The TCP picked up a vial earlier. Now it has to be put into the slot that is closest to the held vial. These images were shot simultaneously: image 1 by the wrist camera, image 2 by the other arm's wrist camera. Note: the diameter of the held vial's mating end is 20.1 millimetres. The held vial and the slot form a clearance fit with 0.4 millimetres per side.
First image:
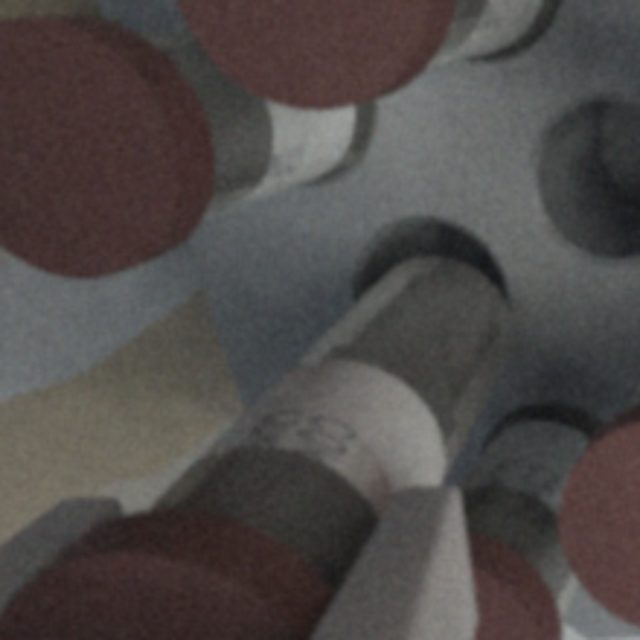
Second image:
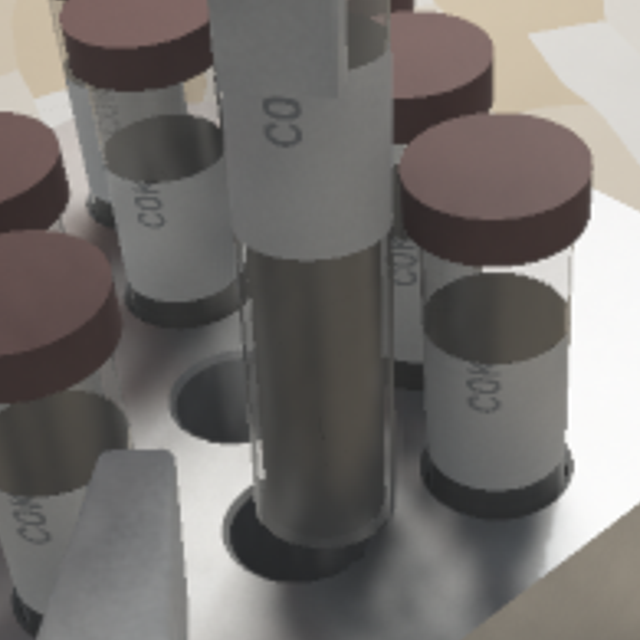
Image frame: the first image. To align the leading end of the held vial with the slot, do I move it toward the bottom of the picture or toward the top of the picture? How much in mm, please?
3.6 mm up
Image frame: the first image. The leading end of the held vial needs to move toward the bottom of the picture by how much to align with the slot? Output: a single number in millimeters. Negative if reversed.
-3.6
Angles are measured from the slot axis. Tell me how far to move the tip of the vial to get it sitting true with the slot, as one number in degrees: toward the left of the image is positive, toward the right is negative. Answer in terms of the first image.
-7°
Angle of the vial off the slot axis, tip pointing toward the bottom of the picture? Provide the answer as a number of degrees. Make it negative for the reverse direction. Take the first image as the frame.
-1
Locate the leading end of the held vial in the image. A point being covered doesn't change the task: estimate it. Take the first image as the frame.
x=441, y=326
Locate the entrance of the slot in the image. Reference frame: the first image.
x=431, y=297
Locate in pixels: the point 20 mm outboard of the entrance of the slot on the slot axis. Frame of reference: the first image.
x=378, y=335
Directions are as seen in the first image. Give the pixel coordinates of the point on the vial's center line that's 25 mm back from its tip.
x=397, y=385
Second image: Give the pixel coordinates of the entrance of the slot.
x=299, y=524
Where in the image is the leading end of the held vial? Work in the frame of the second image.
x=325, y=507
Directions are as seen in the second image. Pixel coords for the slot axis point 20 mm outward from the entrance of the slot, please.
x=286, y=421
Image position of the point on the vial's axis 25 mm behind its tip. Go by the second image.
x=319, y=362
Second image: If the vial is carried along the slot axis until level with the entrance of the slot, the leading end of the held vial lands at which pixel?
x=326, y=517
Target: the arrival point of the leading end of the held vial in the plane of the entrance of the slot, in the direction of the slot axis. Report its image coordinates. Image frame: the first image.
x=446, y=322
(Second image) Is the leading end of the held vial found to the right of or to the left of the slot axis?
Right
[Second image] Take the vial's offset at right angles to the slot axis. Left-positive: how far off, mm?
-4.0 mm
